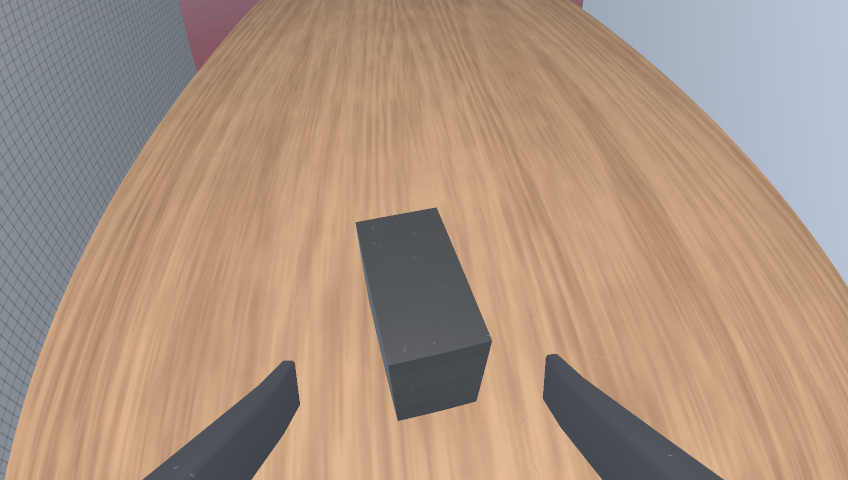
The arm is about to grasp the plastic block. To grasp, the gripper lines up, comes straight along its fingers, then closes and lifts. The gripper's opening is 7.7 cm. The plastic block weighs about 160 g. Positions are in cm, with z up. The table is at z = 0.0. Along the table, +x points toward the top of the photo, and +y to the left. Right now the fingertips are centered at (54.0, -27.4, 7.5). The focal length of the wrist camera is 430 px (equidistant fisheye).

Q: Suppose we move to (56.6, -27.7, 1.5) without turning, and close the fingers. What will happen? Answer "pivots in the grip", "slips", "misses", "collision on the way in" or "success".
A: success

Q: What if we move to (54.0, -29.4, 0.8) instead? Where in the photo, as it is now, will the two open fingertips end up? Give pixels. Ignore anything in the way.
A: (379, 447) and (550, 437)

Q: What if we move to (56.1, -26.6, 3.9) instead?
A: (306, 374) and (496, 371)

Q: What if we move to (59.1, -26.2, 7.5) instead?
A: (288, 261) and (489, 257)

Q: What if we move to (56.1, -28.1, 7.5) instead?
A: (325, 329) and (552, 322)

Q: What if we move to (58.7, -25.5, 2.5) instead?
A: (299, 337) and (463, 335)

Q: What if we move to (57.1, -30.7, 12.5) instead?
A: (397, 194) and (666, 193)

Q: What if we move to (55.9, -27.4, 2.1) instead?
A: (334, 396) and (510, 391)

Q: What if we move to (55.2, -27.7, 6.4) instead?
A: (317, 368) and (539, 362)
